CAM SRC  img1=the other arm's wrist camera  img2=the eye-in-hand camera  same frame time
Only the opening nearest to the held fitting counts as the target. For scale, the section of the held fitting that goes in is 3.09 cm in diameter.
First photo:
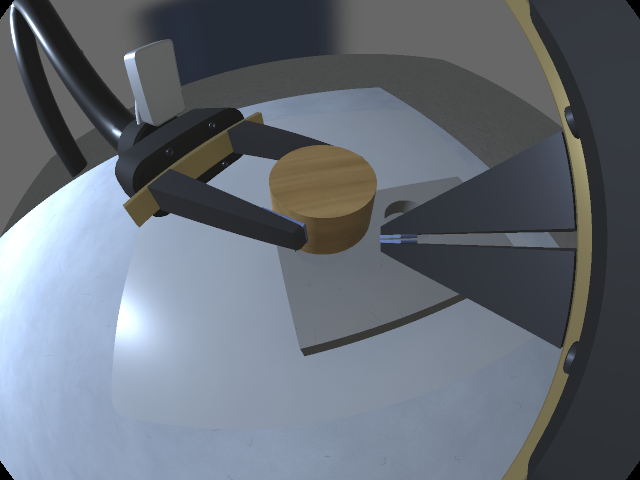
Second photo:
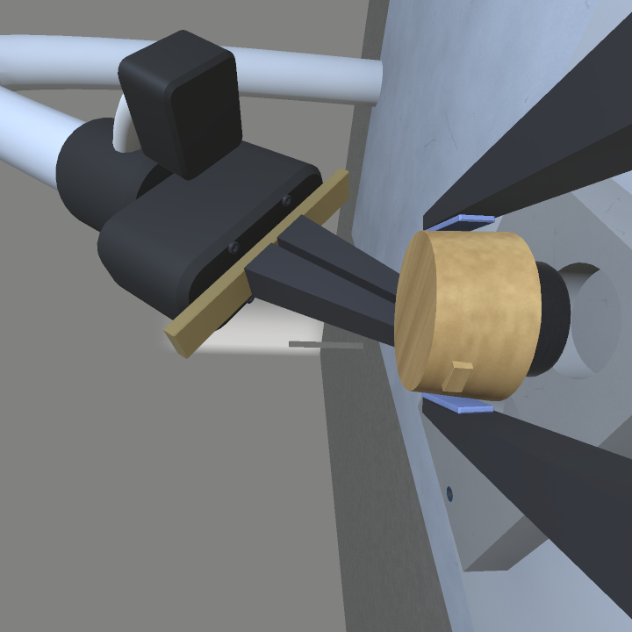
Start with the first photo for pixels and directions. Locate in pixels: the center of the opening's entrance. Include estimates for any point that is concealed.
(322, 240)
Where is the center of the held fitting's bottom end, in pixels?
(321, 226)
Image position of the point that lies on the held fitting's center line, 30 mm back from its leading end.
(322, 182)
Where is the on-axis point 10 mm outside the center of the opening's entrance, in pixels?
(321, 227)
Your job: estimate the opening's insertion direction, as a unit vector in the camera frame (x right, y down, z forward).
[0.04, 0.60, 0.80]
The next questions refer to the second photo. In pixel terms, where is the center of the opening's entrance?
(573, 320)
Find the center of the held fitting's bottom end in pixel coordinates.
(536, 319)
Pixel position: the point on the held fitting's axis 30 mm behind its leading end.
(425, 311)
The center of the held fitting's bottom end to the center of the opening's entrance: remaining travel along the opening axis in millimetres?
11 mm
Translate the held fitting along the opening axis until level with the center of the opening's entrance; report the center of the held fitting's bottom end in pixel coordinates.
(573, 320)
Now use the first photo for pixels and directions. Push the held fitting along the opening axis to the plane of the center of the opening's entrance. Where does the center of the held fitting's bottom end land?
(322, 240)
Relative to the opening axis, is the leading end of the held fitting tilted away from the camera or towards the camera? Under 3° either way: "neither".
Away
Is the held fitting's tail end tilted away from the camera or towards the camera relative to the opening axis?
Towards
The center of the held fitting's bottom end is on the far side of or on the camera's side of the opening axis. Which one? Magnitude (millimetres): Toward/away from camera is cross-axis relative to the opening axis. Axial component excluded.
0 mm
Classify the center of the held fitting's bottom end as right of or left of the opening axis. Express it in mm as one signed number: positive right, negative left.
0
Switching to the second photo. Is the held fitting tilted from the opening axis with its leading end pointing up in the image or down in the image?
Down
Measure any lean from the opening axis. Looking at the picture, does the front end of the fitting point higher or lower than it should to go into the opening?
lower
